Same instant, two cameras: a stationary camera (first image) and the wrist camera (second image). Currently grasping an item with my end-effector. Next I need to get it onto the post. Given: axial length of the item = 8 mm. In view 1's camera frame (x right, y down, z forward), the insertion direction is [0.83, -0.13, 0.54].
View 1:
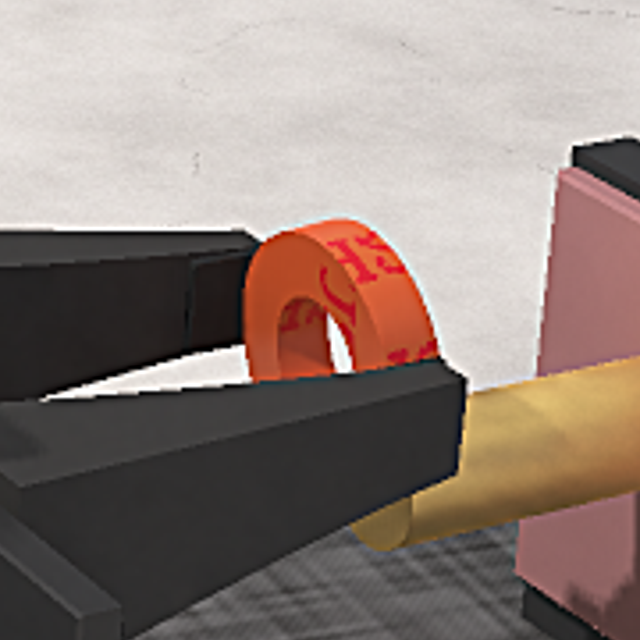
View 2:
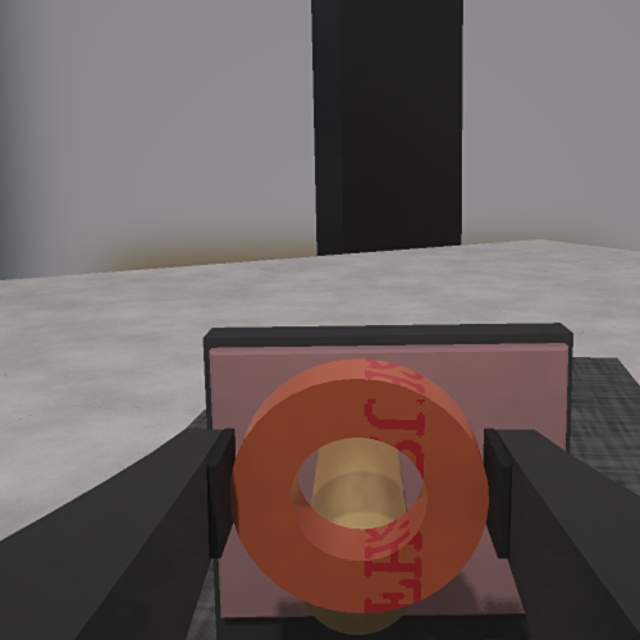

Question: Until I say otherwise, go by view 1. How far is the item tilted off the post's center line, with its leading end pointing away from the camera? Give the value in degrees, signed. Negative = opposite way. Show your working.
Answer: If it were straight, the item would be seen about 56° from end-on
It's seen about 60° from end-on
Its back end leans 60 - 56 = 4° further from the camera, so its leading end points nearer to the camera
Answer: -4

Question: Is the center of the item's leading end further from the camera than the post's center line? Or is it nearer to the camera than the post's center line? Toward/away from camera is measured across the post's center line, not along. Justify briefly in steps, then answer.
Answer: View 1: leading end at (368, 353), post at (372, 484)
View 2: leading end at (360, 472), post at (357, 582)
Let g be the gap along the axis, d the offset away from view 1's camera, and s the offset downward in view 1
s ≈ -17.2 mm
In view 1 it looks -3.4 mm out along the axis: 0.83 g + 0.55 d + 0.01 s = -3.4
In view 2 it looks 0.4 mm across the axis (right is positive): -0.86 d + 0.51 s = 0.4
Solving: g = 3.2 mm, d = -10.7 mm
Answer: nearer
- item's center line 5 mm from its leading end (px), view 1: (337, 362)
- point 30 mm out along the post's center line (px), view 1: (187, 525)
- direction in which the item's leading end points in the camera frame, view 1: [0.85, -0.20, 0.48]
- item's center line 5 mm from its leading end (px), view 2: (359, 488)
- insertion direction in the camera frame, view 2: [0.00, -0.15, 0.99]
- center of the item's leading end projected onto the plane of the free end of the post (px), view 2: (360, 464)
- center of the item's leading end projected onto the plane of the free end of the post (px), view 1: (388, 349)
